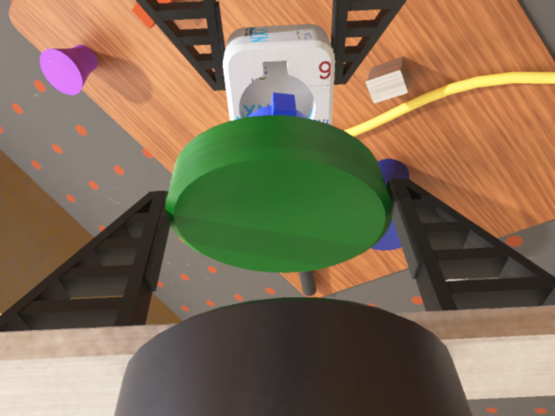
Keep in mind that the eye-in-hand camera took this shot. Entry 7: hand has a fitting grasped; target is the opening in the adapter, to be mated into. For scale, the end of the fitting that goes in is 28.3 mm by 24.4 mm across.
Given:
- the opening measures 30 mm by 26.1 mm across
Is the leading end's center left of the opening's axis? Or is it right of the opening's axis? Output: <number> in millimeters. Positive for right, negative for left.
-1
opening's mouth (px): x=277, y=109
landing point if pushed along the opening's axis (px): x=275, y=115
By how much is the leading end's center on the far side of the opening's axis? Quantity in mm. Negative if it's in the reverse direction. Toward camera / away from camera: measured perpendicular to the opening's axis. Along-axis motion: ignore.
2
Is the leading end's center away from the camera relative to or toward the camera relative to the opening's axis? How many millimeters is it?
away, 2 mm
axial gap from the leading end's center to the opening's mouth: 14 mm
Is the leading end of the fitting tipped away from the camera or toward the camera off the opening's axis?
toward
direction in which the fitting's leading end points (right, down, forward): [-0.03, -0.68, 0.73]
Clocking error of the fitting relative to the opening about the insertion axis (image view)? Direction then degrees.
CW 9 deg
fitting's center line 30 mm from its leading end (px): x=279, y=200
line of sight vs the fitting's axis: 34 deg
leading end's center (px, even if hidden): x=276, y=137
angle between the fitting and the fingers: 0 deg
